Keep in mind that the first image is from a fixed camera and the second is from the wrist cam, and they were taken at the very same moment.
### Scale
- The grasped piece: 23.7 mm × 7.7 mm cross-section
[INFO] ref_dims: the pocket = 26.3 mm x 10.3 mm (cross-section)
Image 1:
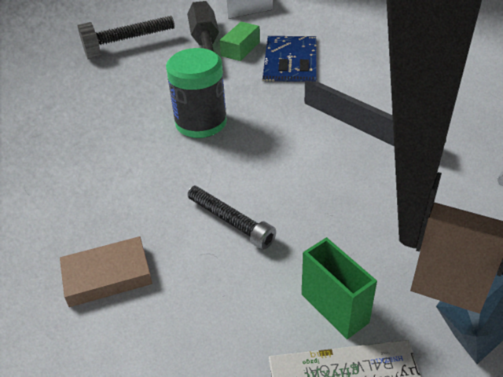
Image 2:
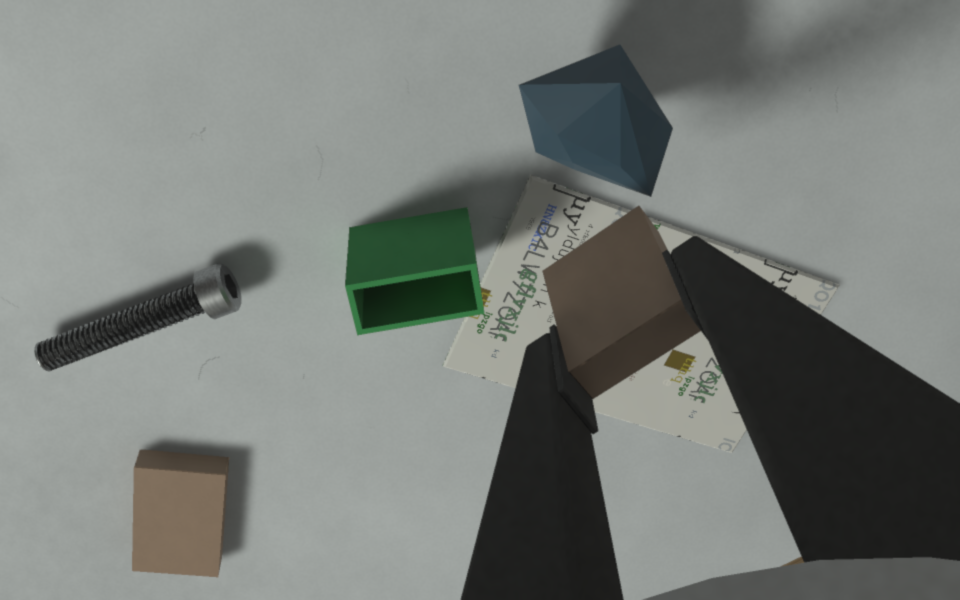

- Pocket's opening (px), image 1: (339, 265)
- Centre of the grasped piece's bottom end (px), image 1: (446, 294)
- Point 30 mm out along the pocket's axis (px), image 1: (344, 213)
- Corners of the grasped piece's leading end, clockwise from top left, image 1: (415, 275), (483, 297), (479, 314), (409, 291)
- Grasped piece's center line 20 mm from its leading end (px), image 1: (458, 257)
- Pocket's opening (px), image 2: (415, 300)
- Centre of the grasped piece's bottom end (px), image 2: (600, 251)
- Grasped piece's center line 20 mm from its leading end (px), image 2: (618, 300)
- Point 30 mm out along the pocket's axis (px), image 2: (418, 376)
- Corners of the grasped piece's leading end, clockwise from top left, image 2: (541, 270), (638, 204), (658, 231), (563, 295)
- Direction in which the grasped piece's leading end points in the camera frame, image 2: [-0.07, -0.50, 0.86]
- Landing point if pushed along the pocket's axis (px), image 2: (589, 221)
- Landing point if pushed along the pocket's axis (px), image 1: (439, 316)
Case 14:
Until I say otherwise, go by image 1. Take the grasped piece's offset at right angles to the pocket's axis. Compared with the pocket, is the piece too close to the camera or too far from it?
Too close
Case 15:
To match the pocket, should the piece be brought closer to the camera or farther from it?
Farther
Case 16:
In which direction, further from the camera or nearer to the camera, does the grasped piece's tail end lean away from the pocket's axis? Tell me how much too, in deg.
0°
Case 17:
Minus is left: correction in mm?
-40 mm
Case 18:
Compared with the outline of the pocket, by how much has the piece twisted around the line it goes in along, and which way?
Anticlockwise, 28°.
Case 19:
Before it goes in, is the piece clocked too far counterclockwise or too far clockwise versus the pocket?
counterclockwise
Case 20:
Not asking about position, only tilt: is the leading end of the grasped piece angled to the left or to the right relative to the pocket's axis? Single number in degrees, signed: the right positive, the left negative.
0
